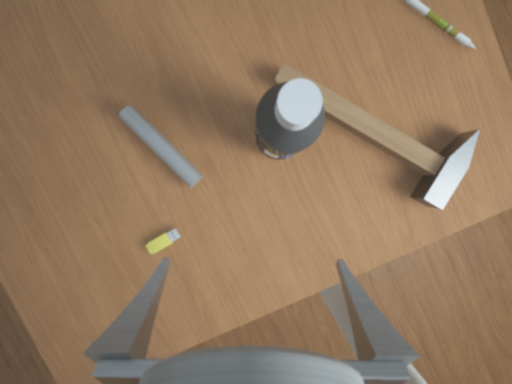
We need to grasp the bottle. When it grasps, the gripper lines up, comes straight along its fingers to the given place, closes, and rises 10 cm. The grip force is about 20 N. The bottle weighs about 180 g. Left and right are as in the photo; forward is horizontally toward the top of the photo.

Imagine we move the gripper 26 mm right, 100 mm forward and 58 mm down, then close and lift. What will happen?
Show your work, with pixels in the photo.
Open fingertips: (226, 108) and (347, 110)
Their height above the table: 93 mm
Way in: clear.
The fingers overlap it by 37 mm from their tips.
Width at the pads: 54 mm
Once gripped, the pads press on it about 5° from head-on.
Weight: about 180 g
Center of mass: (284, 126)
The pads can hold that.
Answer: It's held firmly, and lifts cleanly.

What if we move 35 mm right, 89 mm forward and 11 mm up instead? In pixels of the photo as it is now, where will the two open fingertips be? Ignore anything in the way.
(227, 93) and (417, 96)

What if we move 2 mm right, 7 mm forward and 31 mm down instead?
(188, 233) and (323, 235)
